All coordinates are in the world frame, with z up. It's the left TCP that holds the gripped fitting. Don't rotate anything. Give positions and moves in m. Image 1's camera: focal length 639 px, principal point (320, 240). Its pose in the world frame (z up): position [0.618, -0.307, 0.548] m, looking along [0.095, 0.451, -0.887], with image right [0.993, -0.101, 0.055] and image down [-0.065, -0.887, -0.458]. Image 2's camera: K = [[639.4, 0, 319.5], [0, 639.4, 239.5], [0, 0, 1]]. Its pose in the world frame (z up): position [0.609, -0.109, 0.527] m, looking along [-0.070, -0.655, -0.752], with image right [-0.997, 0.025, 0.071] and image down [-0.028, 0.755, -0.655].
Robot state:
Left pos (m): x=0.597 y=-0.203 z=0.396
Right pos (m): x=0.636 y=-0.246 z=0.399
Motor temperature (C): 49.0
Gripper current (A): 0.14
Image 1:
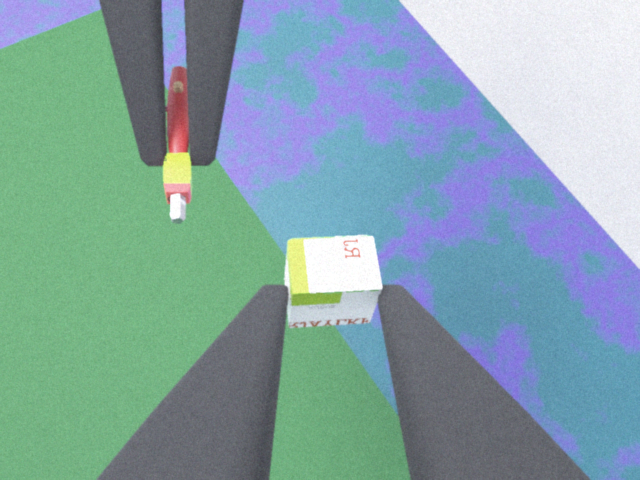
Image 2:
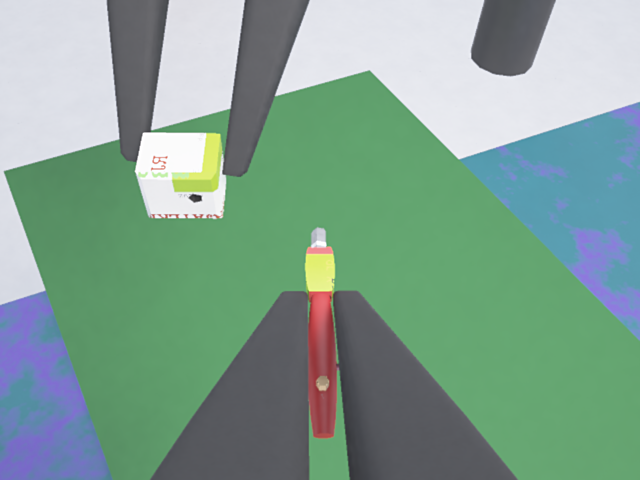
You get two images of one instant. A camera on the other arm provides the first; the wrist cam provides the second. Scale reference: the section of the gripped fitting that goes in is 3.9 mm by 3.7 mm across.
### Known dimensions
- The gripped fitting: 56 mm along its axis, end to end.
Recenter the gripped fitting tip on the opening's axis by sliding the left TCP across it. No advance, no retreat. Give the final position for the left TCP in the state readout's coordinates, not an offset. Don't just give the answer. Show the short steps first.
Now at x=0.597 y=-0.203 z=0.396
Move by x=0.034 y=0.000 z=-0.002
x: 0.597 + 0.034 = 0.631
y: -0.203 + 0.000 = -0.203
z: 0.396 - 0.002 = 0.394
So: x=0.631 y=-0.203 z=0.394
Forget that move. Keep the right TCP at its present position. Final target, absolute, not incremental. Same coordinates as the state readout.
x=0.636 y=-0.246 z=0.399
